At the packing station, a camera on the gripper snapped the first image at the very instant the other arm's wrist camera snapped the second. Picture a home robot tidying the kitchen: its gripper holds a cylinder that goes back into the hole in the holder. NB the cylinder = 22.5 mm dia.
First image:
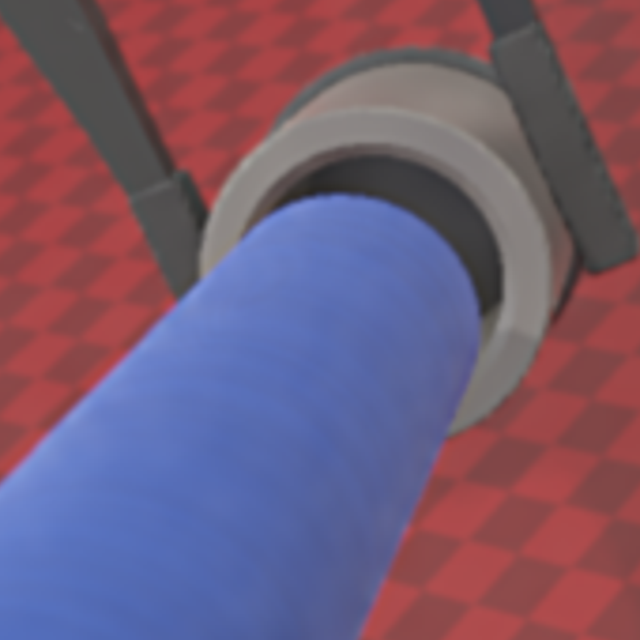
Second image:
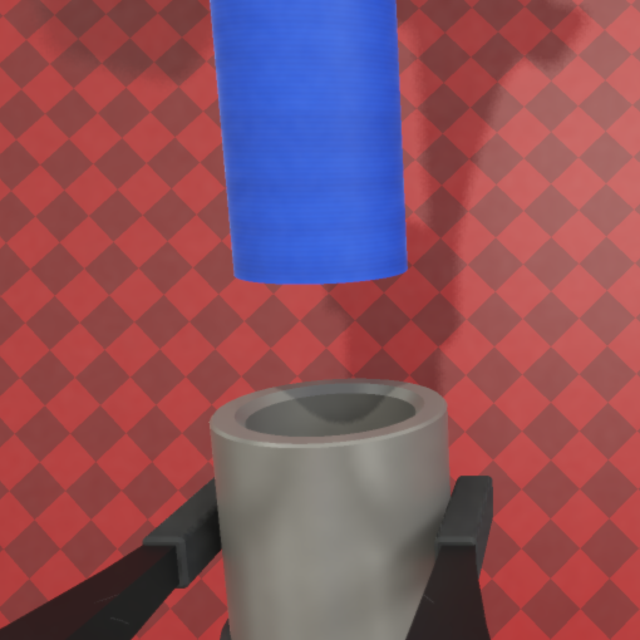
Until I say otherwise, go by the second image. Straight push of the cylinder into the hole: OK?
Yes. It's lined up and straight, so push it straight in.
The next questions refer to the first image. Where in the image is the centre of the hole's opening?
(376, 283)
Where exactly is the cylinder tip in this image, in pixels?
(346, 328)
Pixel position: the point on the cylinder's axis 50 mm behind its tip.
(236, 491)
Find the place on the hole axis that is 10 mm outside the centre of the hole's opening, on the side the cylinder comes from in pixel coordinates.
(361, 305)
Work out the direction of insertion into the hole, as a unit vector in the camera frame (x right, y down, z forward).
[-0.01, -0.24, 0.97]
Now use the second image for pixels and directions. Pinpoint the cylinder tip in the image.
(322, 271)
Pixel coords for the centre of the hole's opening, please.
(331, 407)
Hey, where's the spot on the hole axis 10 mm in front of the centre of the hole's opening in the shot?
(327, 337)
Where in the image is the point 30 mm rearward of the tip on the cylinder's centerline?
(307, 36)
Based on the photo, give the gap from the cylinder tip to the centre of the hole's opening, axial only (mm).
19 mm
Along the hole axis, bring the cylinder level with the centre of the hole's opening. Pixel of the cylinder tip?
(331, 407)
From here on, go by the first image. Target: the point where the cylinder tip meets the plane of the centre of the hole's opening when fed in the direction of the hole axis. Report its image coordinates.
(376, 283)
